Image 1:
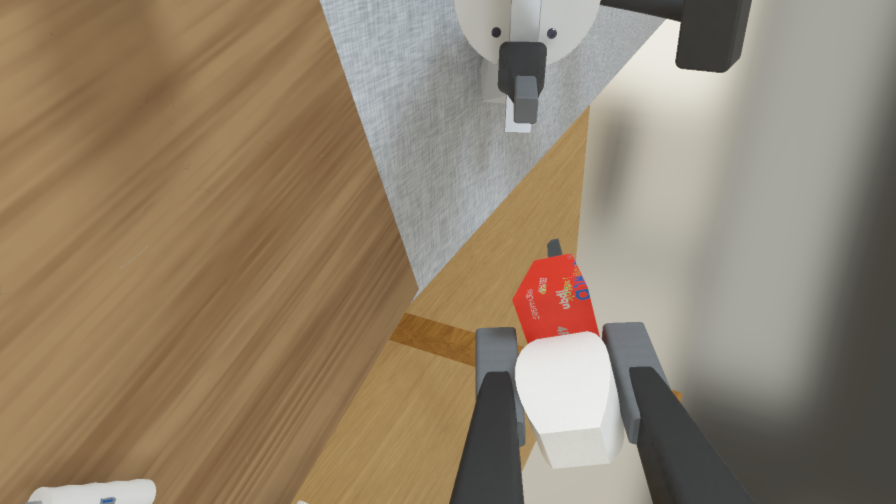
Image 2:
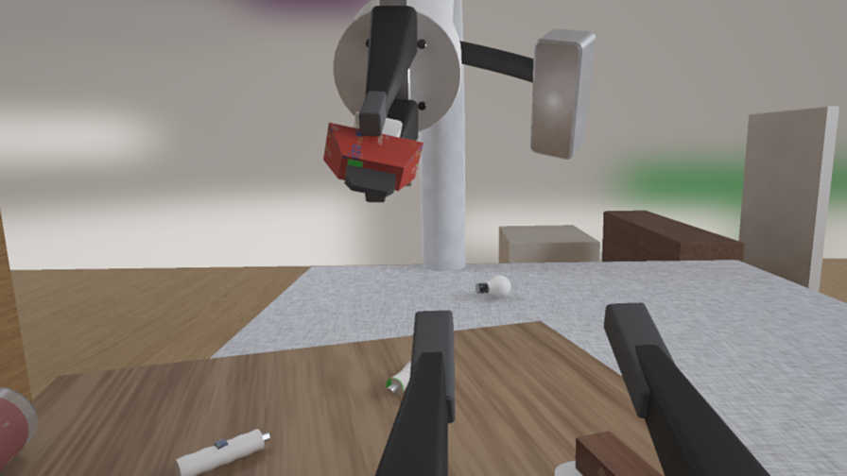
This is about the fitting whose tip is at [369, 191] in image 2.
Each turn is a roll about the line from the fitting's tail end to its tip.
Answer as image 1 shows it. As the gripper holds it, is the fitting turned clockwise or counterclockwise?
counterclockwise

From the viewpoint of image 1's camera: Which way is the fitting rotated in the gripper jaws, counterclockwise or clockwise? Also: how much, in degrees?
counterclockwise, 14°
